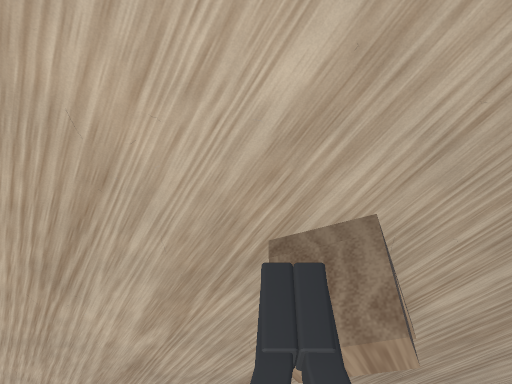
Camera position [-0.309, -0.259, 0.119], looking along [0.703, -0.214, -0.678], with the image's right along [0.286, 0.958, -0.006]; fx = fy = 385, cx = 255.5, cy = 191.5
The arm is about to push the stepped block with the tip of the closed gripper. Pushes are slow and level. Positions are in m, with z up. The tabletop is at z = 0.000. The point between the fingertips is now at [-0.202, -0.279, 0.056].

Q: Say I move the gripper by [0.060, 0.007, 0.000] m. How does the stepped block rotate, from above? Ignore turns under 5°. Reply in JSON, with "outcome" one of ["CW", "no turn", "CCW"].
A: {"outcome": "no turn"}
